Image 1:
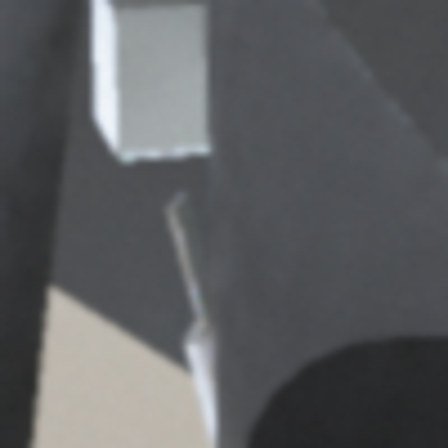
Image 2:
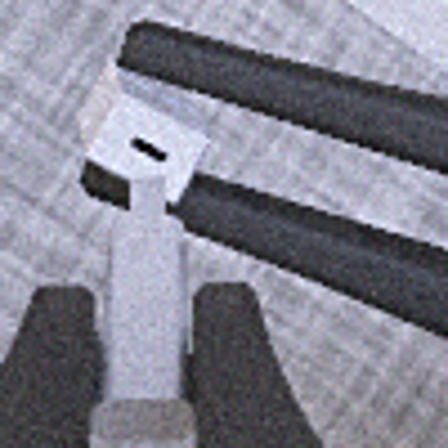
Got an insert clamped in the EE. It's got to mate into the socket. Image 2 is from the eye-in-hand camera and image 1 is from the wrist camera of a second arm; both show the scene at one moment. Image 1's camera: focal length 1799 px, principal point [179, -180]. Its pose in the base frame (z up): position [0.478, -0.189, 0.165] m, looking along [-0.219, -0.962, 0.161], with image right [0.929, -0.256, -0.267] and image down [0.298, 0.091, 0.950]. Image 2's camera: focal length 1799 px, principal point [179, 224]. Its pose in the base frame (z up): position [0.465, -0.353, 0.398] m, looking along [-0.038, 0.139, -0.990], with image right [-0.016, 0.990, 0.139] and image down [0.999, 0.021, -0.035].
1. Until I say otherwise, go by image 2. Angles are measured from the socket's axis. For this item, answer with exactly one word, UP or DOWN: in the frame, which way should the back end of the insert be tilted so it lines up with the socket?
UP
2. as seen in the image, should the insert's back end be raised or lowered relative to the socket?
it should be raised.
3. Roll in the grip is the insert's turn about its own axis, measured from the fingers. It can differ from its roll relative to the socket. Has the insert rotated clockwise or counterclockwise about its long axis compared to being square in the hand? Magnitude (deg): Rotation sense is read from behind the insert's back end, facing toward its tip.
Unclear from this view: somewhere between 21.0° clockwise and 10.0° counterclockwise. I'd look again from closer, or from another side.
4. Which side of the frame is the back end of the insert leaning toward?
Left
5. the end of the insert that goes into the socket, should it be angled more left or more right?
left
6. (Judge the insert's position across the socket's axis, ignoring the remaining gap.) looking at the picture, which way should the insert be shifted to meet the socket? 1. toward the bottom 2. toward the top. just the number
2
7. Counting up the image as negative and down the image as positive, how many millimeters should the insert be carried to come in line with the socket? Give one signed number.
-1.8 mm
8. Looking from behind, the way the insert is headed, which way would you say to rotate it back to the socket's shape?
Clockwise.
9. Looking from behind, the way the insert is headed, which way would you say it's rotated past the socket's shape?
Counterclockwise.
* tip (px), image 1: [177, 200]
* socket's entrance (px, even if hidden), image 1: [153, 137]
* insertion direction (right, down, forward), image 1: [-0.03, -0.99, -0.13]
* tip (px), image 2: [148, 179]
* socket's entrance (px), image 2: [149, 150]
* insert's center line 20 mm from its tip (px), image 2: [146, 276]
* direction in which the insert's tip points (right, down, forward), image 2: [-0.01, -0.46, 0.89]
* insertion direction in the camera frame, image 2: [-0.09, -0.26, 0.96]
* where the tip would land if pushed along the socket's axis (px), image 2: [144, 167]
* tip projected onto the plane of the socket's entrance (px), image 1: [175, 137]
